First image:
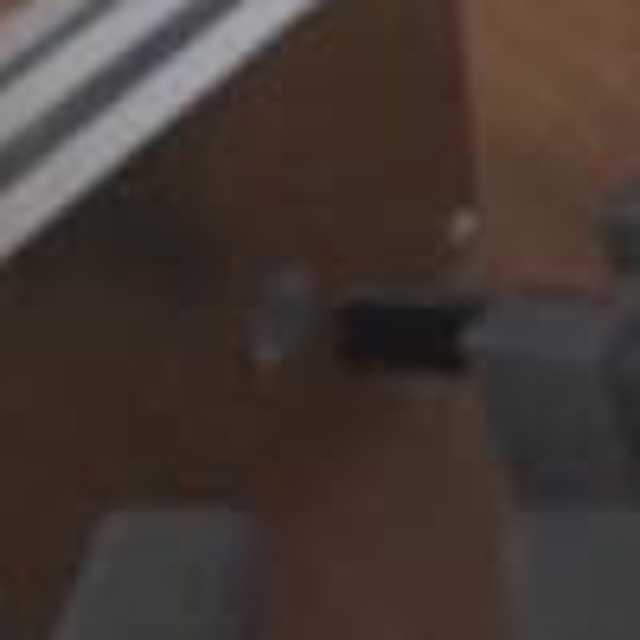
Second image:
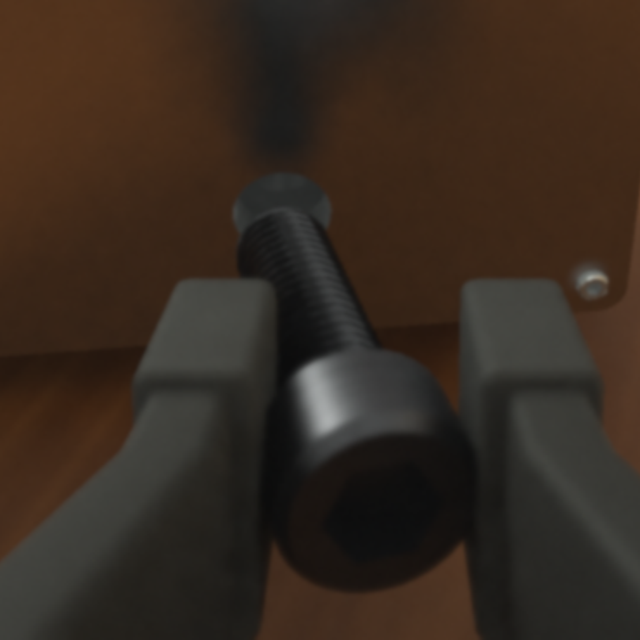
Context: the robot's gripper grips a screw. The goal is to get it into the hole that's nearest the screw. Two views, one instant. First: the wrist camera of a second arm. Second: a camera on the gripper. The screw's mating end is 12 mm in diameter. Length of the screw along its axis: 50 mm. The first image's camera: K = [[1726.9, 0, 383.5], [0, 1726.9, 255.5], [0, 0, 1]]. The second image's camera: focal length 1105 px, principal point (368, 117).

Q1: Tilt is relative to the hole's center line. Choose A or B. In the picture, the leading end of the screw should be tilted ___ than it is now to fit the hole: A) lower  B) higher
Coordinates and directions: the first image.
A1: B

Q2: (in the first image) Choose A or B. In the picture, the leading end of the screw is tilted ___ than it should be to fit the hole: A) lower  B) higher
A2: A

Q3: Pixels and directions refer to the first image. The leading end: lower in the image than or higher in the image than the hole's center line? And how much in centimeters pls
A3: 0.22 cm higher

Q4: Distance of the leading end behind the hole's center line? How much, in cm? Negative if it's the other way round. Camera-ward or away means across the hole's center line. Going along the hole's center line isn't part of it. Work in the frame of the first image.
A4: -0.28
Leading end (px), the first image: (352, 323)
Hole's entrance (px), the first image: (280, 315)
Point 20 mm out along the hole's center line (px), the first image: (404, 360)
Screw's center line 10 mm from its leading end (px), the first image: (420, 328)
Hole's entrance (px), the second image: (282, 213)
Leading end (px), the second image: (281, 248)
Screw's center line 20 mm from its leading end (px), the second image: (313, 330)
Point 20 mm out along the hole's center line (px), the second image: (286, 310)
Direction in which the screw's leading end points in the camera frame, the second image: [-0.24, -0.34, 0.91]
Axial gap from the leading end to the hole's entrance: 1.25 cm
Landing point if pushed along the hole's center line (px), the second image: (279, 191)
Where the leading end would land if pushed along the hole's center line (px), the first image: (276, 296)

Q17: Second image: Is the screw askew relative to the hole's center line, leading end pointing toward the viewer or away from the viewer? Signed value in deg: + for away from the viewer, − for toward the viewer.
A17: 10

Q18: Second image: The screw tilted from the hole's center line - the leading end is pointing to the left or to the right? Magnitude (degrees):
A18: 9° left
